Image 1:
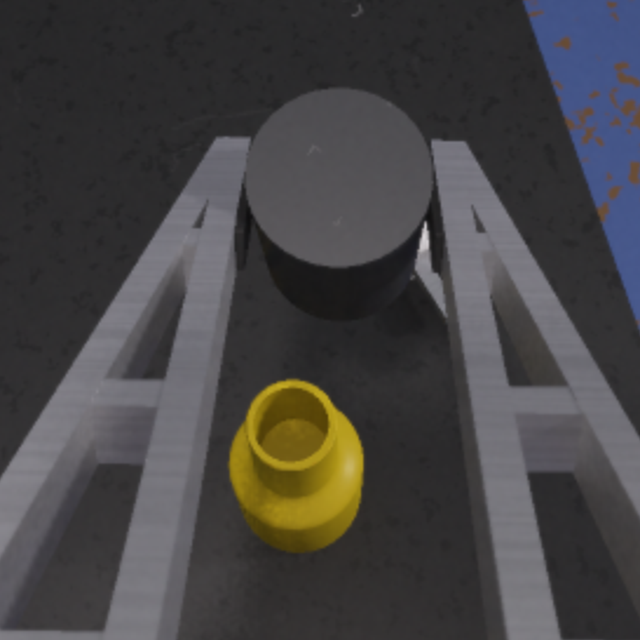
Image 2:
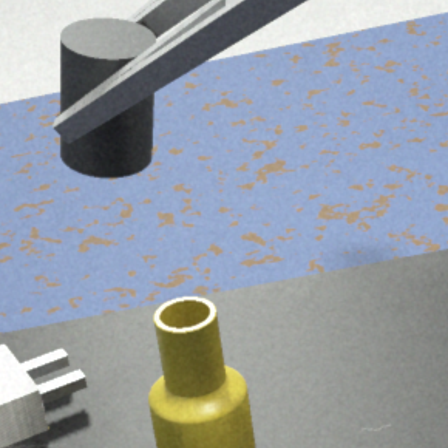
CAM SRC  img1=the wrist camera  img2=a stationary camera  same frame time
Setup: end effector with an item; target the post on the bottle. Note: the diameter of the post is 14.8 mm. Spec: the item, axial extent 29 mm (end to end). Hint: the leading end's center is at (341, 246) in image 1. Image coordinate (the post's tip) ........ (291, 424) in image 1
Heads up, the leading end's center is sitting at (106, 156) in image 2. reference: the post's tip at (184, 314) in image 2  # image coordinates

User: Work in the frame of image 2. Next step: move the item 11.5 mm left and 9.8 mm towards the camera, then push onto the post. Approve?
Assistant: Not yet. That move goes the wrong way. Swing the item's rear end 10 degrees left and 2 degrees away from the camera, pivoting on its leading end. Shift the item 11.5 mm right and 9.8 mm towards the camera. Then slide it straight on.
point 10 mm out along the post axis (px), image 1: (288, 405)
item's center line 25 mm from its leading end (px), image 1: (339, 187)
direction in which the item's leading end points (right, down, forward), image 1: [0.02, 0.31, 0.95]
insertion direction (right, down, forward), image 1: [0.00, 0.47, 0.88]
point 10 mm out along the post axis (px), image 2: (179, 278)
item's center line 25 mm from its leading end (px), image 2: (108, 55)
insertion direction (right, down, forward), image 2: [0.05, 0.82, 0.57]
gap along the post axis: 38.9 mm
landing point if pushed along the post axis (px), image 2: (132, 299)
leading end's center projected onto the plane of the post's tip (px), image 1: (340, 347)
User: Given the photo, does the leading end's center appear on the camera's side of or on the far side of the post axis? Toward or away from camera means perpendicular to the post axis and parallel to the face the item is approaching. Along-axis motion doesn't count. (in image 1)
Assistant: far side
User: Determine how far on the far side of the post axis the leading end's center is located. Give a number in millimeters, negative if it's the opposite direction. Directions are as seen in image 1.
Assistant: 12.4
